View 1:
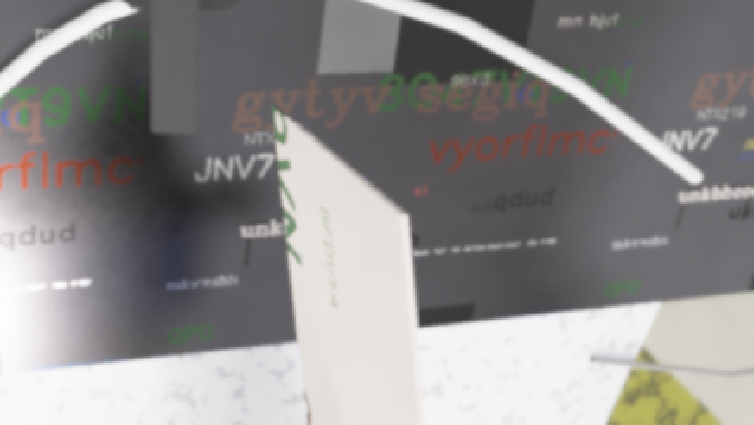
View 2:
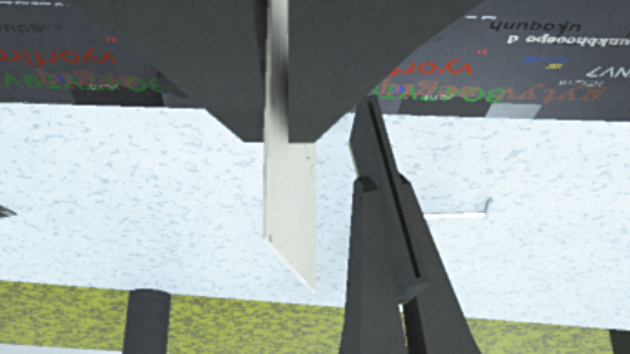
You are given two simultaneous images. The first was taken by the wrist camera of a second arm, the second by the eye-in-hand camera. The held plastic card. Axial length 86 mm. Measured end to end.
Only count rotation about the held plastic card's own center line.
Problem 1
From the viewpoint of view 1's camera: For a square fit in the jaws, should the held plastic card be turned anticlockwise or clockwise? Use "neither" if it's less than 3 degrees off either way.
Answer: neither
